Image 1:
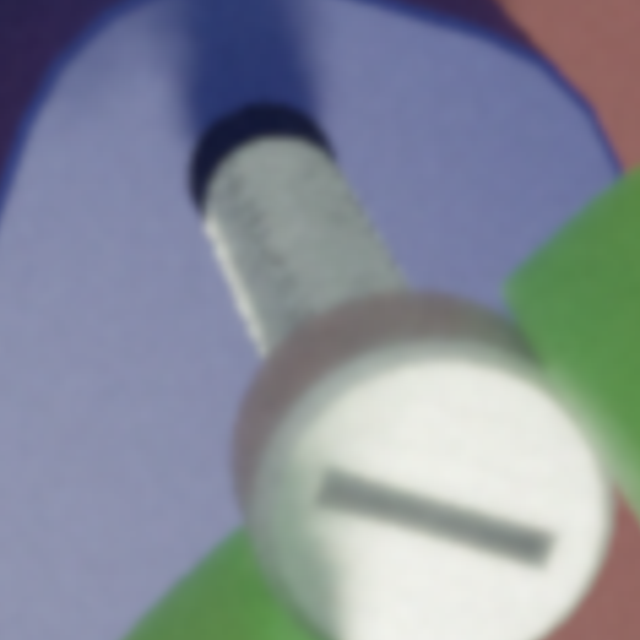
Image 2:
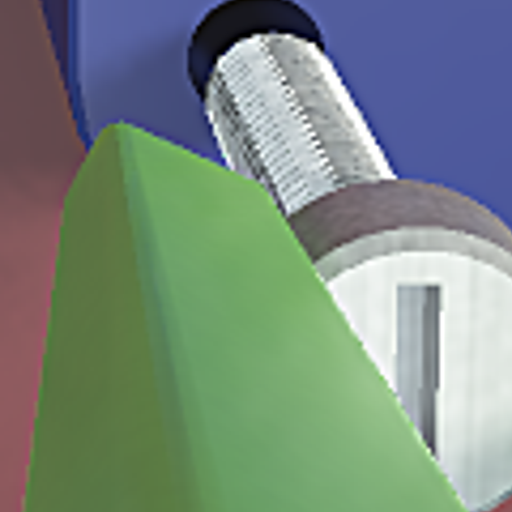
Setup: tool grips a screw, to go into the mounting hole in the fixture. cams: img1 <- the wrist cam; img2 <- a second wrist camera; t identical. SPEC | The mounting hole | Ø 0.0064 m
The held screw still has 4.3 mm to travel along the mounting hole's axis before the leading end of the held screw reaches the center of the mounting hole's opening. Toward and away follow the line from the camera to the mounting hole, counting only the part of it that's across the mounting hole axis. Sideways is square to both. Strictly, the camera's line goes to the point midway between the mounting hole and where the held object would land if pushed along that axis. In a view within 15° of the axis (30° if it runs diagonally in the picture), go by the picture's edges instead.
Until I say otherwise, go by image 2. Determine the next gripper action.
It's lined up and straight, so guide it straight in.
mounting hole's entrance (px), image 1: (262, 174)
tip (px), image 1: (276, 204)
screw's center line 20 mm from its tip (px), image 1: (371, 390)
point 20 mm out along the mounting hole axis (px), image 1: (352, 349)
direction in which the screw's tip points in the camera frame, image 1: [0.00, -0.22, 0.98]
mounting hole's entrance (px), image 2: (256, 58)
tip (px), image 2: (269, 92)
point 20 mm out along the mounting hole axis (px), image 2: (338, 220)
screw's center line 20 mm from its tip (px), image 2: (356, 268)
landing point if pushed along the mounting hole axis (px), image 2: (254, 61)
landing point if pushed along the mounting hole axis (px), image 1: (259, 171)
